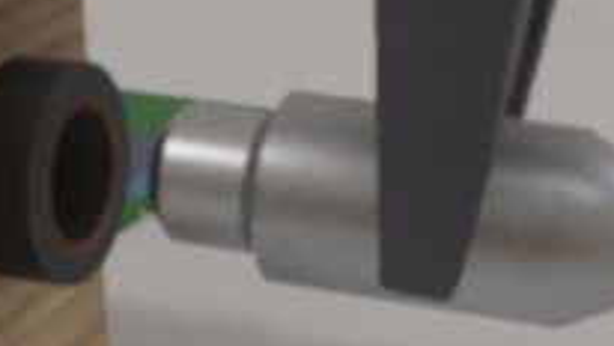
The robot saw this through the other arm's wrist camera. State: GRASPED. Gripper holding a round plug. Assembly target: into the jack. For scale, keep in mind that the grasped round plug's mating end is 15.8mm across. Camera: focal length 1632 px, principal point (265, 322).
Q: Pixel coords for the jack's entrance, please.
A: (82, 175)

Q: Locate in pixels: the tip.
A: (166, 169)

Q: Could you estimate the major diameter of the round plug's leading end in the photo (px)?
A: 98 px

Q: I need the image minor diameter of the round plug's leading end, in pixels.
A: 34 px

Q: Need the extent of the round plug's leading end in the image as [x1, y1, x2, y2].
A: [147, 120, 184, 217]

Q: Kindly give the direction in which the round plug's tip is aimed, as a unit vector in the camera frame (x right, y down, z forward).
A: [-0.95, -0.16, 0.28]

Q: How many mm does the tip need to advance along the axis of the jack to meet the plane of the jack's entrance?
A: 10.4 mm

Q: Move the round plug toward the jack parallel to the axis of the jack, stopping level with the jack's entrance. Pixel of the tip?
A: (83, 160)

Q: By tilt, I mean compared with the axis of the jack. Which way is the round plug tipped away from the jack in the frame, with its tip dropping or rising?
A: rising

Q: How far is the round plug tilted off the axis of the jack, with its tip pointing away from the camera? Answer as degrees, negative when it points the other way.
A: -3.0

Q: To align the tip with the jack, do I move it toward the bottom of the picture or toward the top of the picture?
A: down

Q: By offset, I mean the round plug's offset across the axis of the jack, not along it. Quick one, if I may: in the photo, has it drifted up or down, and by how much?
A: Up, 1.7 mm
